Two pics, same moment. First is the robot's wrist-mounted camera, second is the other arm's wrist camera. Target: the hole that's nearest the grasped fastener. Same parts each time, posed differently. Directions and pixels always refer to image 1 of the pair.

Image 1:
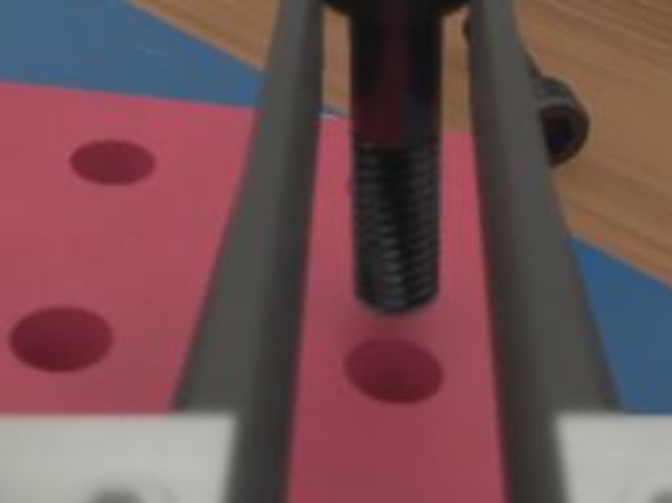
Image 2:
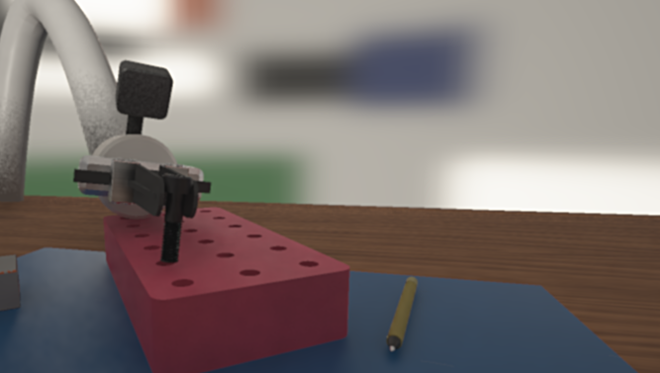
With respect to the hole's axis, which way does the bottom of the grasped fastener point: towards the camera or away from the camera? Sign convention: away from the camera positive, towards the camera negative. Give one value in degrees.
+1
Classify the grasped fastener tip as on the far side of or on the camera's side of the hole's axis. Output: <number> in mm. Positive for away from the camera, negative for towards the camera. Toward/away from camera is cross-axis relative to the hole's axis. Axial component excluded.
+8.8
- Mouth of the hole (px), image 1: x=394, y=369
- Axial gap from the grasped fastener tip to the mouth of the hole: 3.6 mm

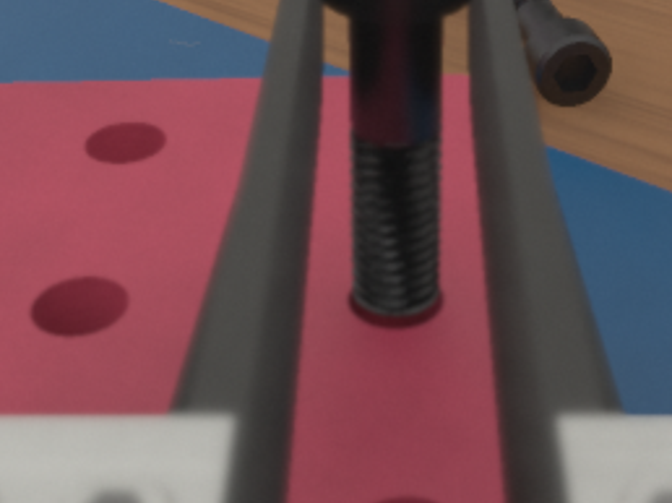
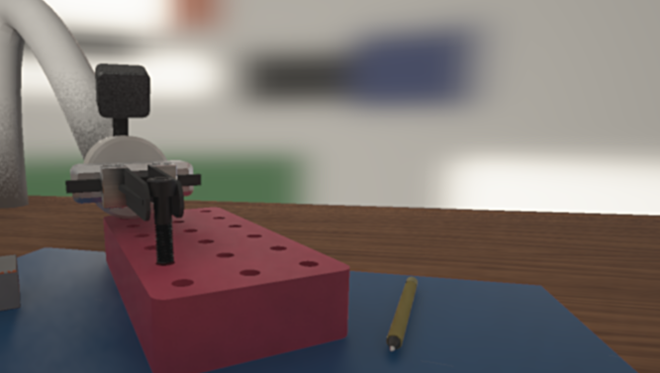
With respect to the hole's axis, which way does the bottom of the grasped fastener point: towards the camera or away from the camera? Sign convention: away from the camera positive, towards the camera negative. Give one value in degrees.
0
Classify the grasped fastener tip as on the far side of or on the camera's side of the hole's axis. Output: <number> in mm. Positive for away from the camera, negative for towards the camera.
0.0
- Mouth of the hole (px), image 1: x=395, y=298
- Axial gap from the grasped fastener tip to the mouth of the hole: 1.0 mm

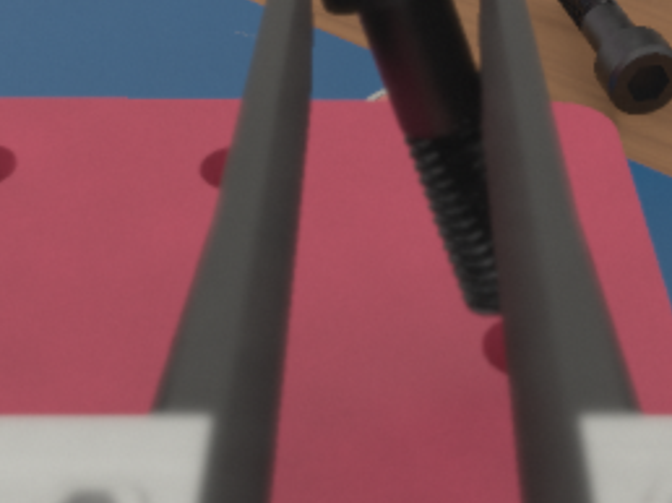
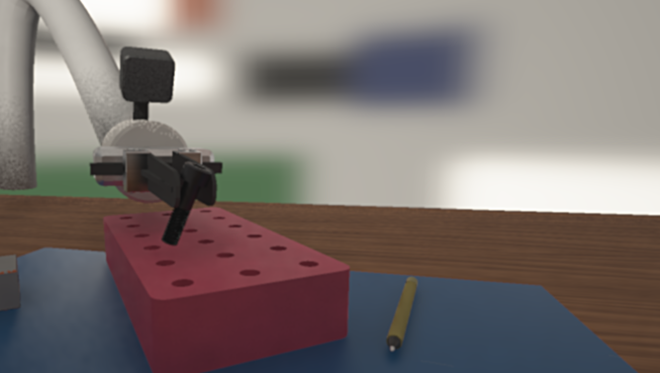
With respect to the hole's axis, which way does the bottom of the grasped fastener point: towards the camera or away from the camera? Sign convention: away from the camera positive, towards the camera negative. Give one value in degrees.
-8
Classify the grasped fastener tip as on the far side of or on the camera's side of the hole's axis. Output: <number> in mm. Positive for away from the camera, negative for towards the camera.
-3.8
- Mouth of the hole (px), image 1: x=529, y=347
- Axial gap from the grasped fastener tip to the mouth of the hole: 10.6 mm

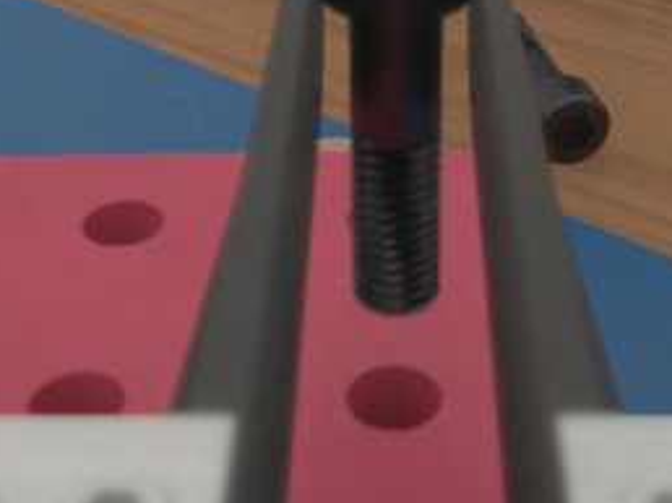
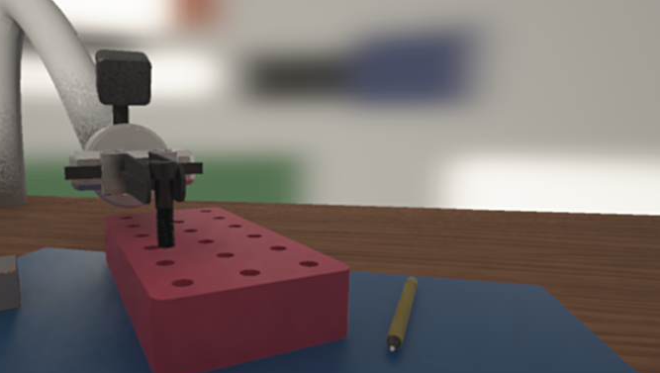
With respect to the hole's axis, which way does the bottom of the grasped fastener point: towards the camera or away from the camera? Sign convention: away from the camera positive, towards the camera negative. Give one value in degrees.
0
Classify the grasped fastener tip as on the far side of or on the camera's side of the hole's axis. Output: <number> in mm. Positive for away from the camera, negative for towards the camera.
+5.0
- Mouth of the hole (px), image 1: x=394, y=397
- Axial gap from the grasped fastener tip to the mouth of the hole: 10.6 mm
